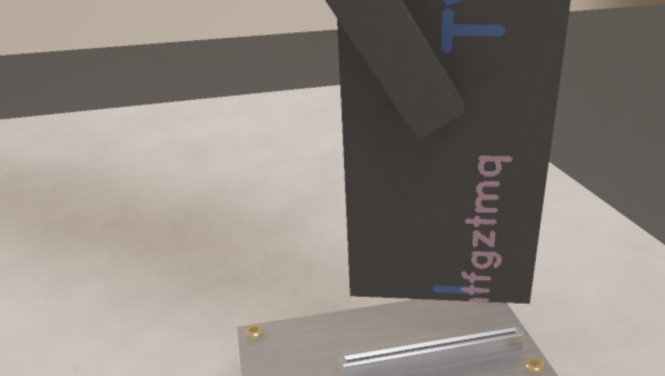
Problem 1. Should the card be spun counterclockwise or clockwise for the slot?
Counterclockwise

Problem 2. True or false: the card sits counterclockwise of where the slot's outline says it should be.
False.

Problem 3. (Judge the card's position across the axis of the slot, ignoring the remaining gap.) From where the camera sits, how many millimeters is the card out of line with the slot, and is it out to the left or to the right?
1 mm, to the right

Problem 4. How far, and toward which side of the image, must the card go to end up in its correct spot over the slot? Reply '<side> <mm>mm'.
left 1mm

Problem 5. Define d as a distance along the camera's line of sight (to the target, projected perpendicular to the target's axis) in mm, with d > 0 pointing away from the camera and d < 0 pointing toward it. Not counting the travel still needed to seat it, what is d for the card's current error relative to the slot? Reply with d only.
4
